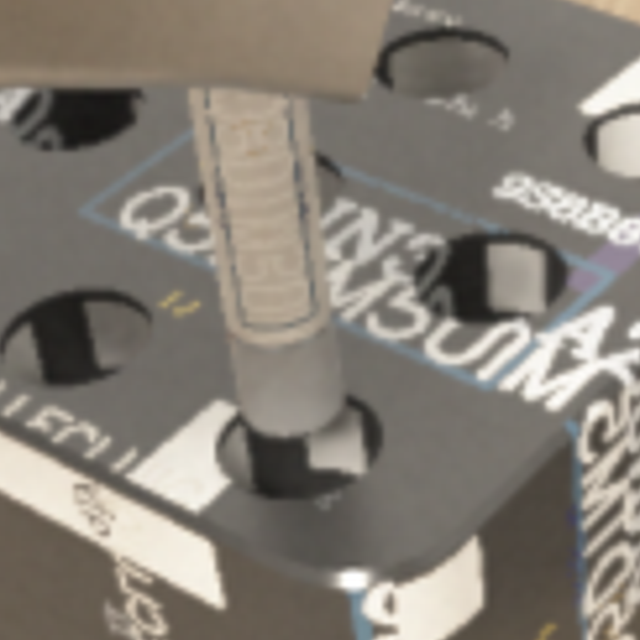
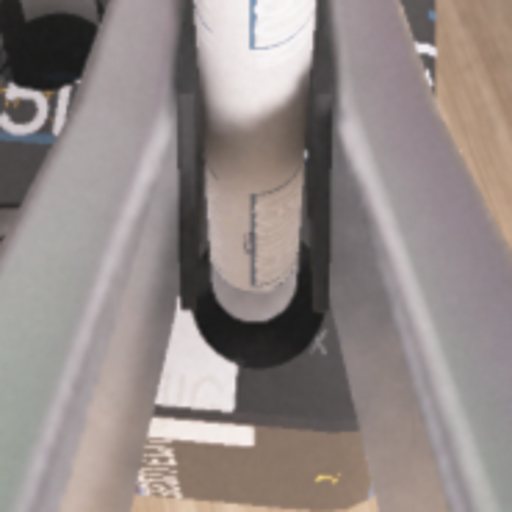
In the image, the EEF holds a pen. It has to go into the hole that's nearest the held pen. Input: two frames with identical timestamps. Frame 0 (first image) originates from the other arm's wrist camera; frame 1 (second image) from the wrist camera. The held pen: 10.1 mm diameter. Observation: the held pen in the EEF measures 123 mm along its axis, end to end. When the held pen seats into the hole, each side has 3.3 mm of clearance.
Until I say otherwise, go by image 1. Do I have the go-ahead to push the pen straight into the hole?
Yes. It's lined up and straight, so guide it straight in.
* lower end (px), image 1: (293, 409)
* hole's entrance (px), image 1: (298, 442)
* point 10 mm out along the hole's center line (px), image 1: (286, 364)
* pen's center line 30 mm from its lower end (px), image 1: (256, 157)
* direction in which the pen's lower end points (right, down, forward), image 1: [-0.02, 0.67, 0.75]
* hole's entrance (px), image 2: (258, 294)
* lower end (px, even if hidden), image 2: (254, 279)
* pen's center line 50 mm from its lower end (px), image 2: (254, 112)
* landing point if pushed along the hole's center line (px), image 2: (254, 288)
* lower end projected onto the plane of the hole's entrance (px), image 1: (298, 436)
